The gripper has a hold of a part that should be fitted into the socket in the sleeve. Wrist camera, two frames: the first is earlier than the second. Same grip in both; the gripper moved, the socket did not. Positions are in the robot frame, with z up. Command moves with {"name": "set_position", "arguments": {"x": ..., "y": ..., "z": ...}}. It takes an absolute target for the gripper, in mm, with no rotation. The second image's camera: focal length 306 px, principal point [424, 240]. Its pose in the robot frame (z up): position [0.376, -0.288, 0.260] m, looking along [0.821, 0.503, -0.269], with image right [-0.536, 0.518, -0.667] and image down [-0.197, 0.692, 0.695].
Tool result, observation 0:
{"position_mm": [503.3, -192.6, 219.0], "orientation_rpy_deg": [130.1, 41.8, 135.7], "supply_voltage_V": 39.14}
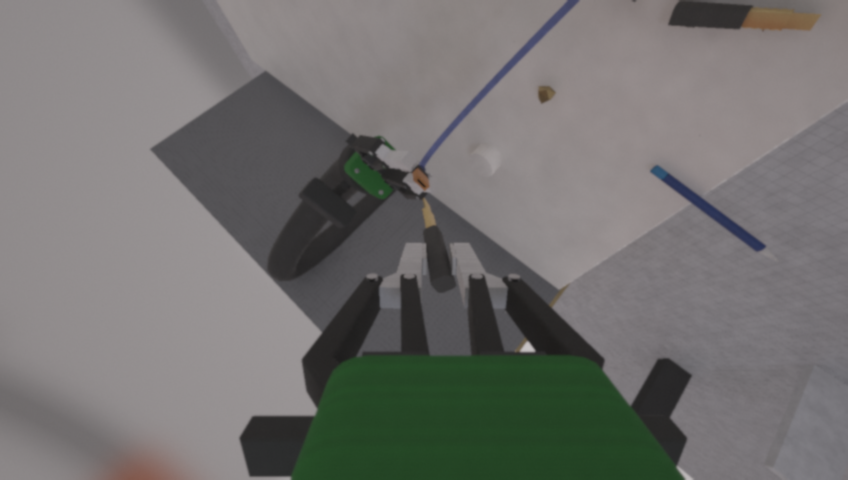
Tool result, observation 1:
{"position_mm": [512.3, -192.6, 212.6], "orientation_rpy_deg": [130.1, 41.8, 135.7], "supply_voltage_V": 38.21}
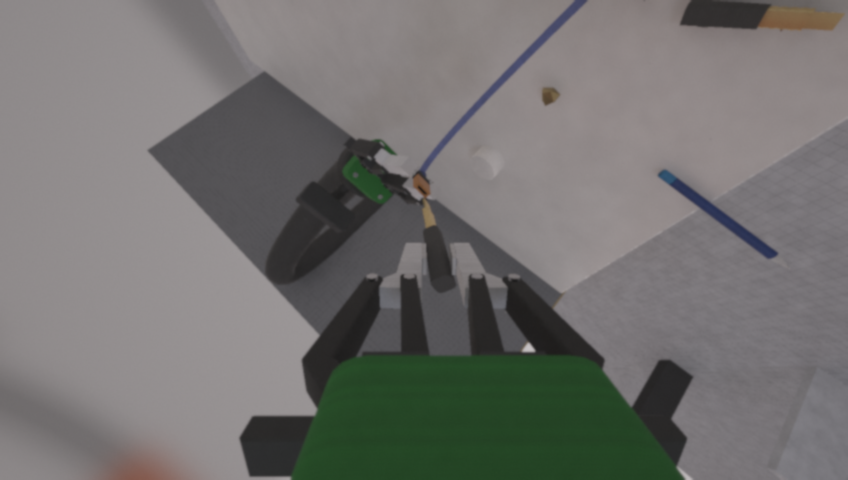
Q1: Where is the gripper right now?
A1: [512.3, -192.6, 212.6]

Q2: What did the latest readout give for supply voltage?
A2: 38.21 V
